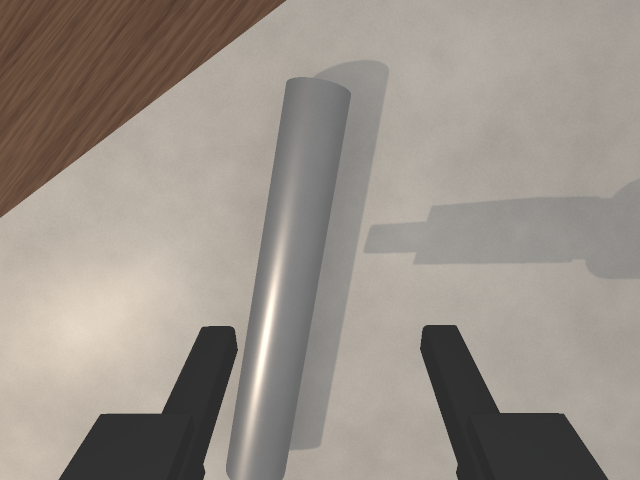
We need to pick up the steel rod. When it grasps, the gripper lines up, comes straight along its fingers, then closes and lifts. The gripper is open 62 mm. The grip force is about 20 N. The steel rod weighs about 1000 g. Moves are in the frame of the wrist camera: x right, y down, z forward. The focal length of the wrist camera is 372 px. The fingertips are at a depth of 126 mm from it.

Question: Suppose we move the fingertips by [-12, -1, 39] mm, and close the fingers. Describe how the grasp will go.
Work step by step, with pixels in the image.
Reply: Open fingertips: [230, 313] and [370, 312]
Their height above the table: 29 mm
Way in: clear.
The fingers overlap it by 3 mm from their tips.
They meet a corner or a slope.
That's too steep for friction to hold.
Answer: It slips out as the fingers close.
